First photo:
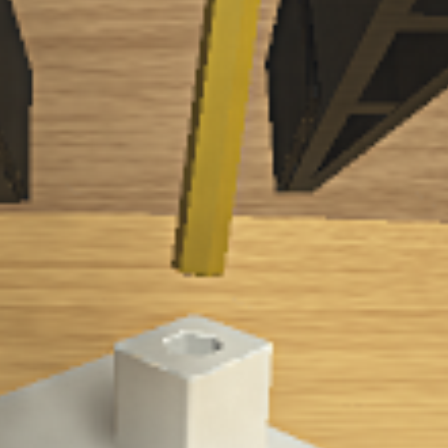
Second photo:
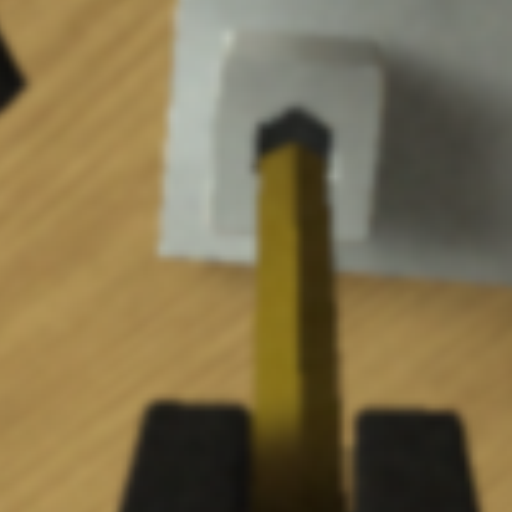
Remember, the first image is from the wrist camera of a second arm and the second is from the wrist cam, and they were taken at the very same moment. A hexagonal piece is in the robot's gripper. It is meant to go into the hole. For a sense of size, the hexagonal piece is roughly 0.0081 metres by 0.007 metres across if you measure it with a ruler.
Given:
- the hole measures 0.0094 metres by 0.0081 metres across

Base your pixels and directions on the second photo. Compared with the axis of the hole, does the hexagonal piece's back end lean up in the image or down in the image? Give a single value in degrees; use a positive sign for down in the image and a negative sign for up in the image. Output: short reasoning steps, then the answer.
Leading end at (293,178)
50 mm back along its center line: (297,435)
If it were straight, that would be at (283,313)
The difference has a component of 125.6 px down in the image
At about 12.33 px/mm, that's 125.6 / 12.33 = 10.2 mm
Its back end leans asin(10.2 / 50) = 12° that way, so its leading end points up in the image
Answer: 12
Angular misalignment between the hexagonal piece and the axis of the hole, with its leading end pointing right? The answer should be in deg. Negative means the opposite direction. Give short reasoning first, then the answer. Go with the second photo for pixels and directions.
Leading end at (293,178)
50 mm back along its center line: (297,435)
If it were straight, that would be at (283,313)
The difference has a component of 12.0 px right
At about 12.91 px/mm, that's 12.0 / 12.91 = 0.9 mm
Its back end leans asin(0.9 / 50) = 1° that way, so its leading end points left
Answer: -1
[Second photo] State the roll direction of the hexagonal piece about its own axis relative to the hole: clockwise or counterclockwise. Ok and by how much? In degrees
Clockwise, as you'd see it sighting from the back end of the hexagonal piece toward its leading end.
Counterclockwise, 3 deg
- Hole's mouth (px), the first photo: (193,343)
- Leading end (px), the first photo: (197,272)
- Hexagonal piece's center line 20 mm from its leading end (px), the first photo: (214,140)
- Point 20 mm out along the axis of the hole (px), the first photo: (195,218)
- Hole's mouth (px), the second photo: (295,151)
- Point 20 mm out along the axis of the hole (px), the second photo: (292,192)
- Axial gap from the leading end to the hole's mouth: 11.5 mm
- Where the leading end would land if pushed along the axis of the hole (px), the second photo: (294,155)
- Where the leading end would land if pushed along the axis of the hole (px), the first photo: (195,342)
